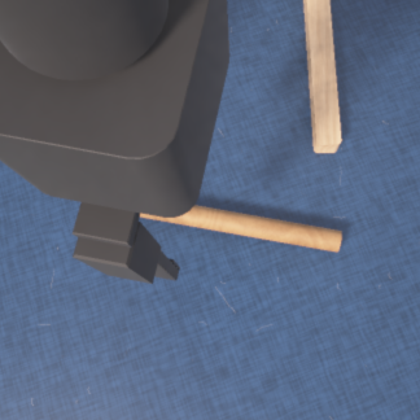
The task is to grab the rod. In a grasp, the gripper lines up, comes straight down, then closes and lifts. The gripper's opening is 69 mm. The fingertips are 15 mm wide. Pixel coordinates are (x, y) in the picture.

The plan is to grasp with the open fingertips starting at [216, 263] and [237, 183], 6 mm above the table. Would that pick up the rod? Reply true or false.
true
